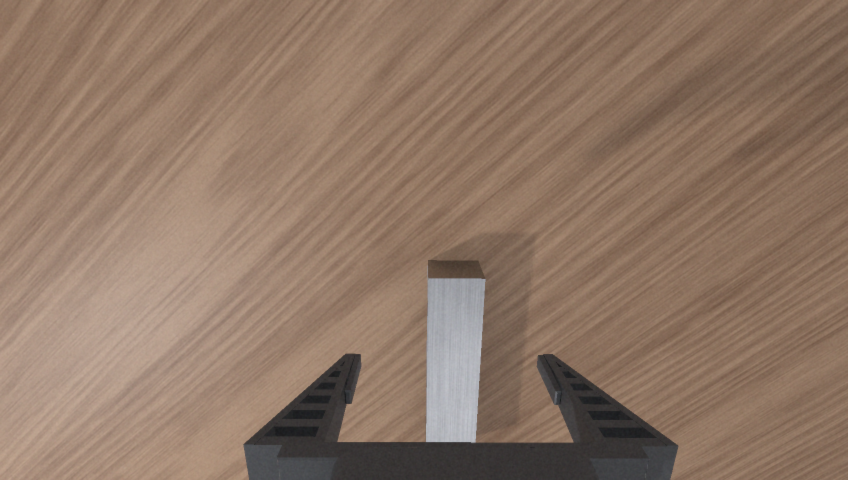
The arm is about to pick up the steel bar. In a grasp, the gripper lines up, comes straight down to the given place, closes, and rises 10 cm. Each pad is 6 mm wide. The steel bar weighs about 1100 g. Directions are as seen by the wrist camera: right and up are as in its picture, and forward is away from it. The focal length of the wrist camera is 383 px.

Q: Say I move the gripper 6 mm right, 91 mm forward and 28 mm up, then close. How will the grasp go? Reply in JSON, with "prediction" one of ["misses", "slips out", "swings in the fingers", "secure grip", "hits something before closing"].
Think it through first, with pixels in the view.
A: Open fingertips: (395, 270) and (504, 271)
Their height above the table: 9 mm
Way in: clear.
The fingers overlap it by 22 mm from their tips.
Width at the pads: 33 mm
Once gripped, the pads press on it head-on.
Weight: about 1100 g
Center of mass: (451, 369), 67 mm horizontally from the middle of where it's gripped
That's more twist than the pads can resist.
Answer: {"prediction": "swings in the fingers"}

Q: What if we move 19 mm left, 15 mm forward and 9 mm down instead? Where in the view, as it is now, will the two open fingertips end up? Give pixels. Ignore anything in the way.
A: (322, 370) and (482, 370)

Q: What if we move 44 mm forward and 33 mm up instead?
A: (375, 267) and (511, 268)

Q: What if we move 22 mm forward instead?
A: (369, 344) and (522, 344)

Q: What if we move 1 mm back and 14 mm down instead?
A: (361, 396) and (537, 397)

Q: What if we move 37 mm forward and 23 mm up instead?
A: (373, 289) and (514, 289)
